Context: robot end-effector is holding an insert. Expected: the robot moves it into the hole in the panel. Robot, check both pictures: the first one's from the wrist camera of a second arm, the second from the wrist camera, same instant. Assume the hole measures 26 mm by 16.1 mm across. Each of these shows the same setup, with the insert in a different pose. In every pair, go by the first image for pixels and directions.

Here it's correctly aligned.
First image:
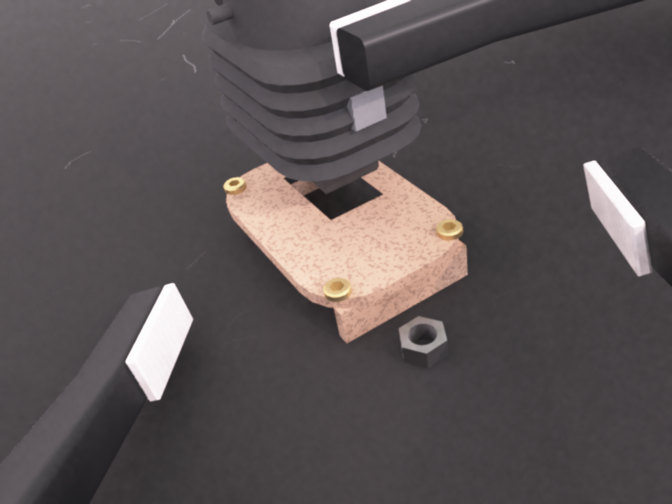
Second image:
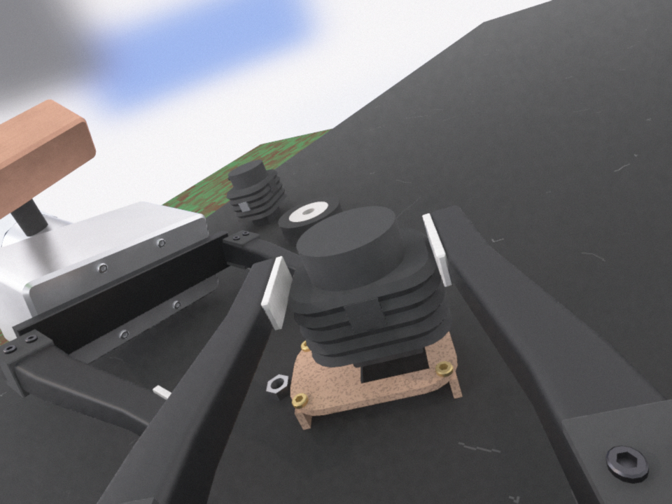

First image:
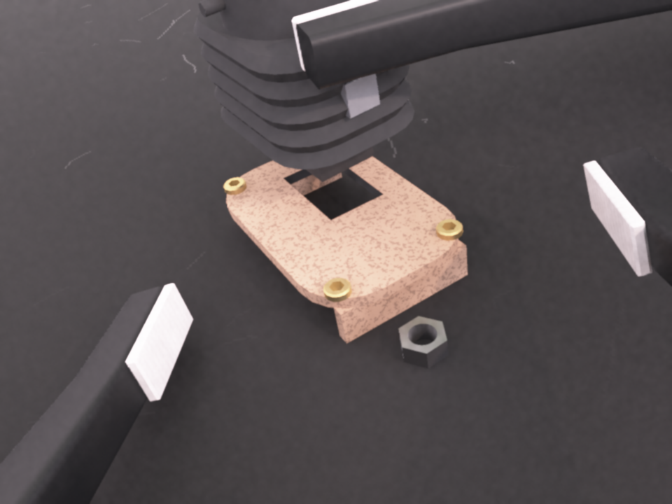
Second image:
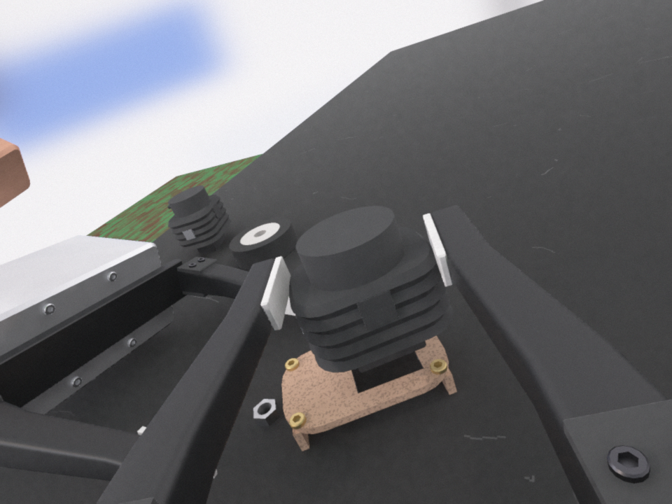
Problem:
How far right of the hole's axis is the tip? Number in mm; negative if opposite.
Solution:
-1
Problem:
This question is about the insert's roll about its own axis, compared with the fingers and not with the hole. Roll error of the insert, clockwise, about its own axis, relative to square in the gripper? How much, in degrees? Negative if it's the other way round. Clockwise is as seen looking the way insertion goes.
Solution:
-13
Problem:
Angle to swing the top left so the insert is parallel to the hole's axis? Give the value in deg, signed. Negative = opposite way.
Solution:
-1
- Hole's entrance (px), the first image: [331, 185]
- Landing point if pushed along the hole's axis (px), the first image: [327, 179]
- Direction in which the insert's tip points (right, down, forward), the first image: [0.16, 0.75, 0.64]
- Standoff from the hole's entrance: 9 mm

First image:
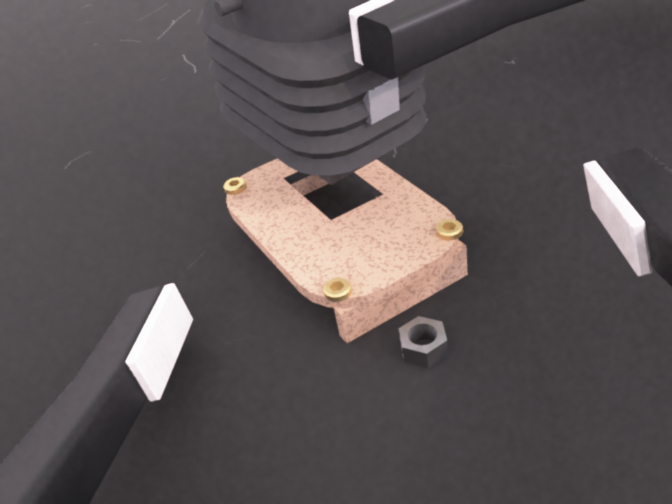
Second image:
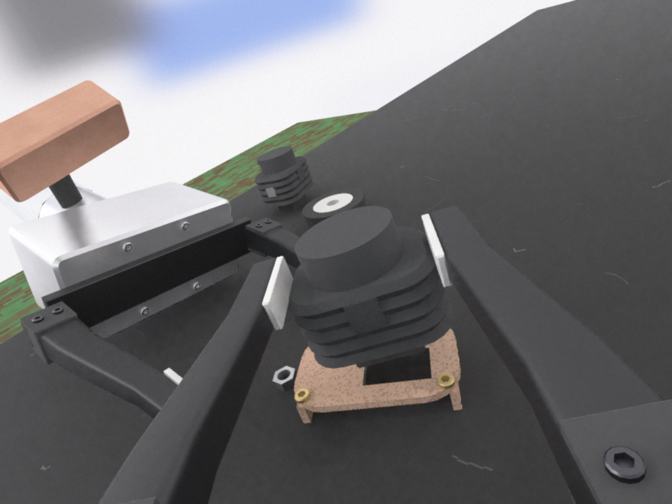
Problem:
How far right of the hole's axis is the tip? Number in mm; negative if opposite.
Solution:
0
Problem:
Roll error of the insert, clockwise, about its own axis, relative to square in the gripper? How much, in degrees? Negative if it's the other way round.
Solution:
0
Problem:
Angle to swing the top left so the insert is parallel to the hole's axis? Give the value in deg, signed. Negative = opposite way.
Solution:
2
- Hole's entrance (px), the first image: [331, 185]
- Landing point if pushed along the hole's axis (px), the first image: [331, 185]
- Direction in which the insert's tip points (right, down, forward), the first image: [0.10, 0.72, 0.69]
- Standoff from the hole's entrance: 11 mm

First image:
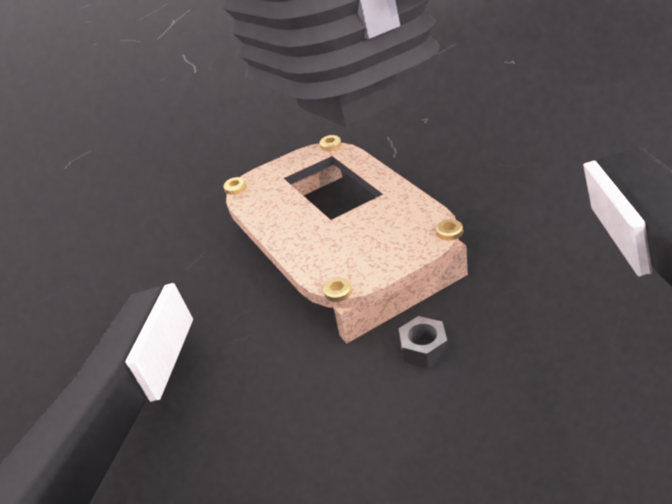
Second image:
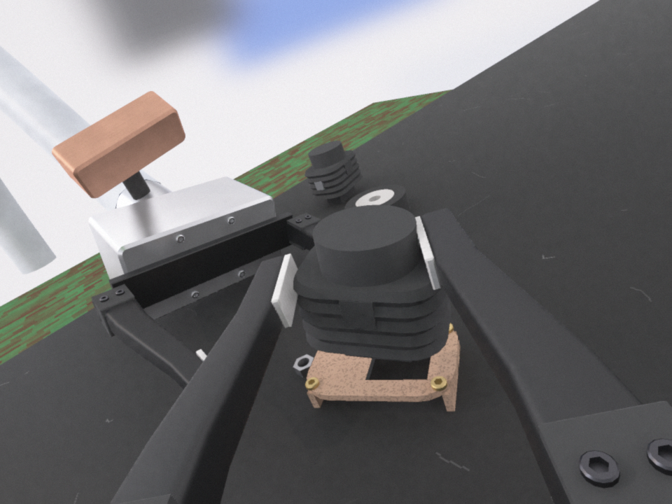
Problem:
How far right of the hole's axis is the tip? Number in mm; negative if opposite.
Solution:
8
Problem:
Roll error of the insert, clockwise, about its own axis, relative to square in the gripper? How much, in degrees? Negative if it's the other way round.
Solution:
16
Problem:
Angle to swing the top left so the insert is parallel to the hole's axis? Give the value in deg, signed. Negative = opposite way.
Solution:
-5
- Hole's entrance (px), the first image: [331, 185]
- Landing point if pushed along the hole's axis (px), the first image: [358, 172]
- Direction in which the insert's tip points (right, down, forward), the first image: [0.24, 0.83, 0.51]
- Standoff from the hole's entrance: 20 mm

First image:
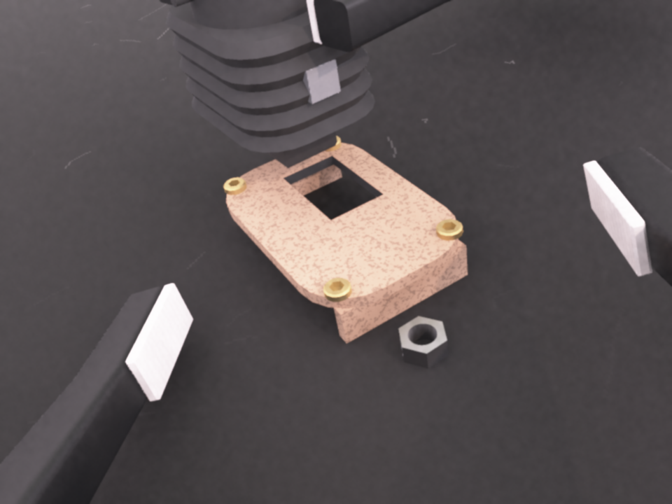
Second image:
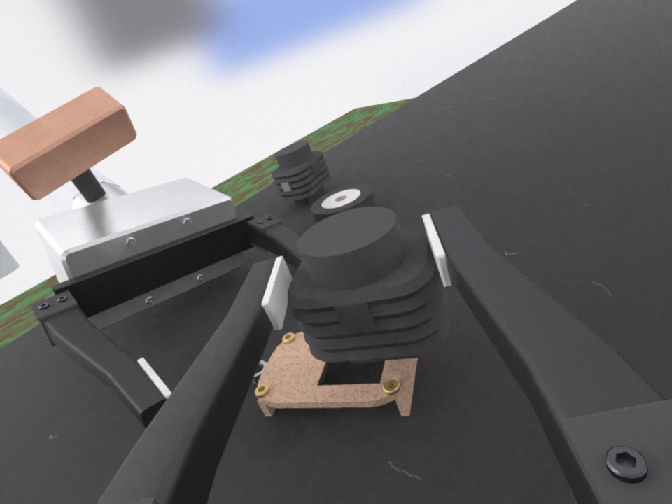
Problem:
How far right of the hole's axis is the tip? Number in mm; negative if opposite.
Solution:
-9
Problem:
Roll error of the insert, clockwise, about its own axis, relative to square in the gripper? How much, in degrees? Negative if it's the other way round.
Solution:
11
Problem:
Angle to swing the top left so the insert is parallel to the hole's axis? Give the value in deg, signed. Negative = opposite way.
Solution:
0
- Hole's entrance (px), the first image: [331, 185]
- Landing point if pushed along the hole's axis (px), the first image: [294, 165]
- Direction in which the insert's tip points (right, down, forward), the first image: [0.14, 0.77, 0.62]
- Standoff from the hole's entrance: 8 mm
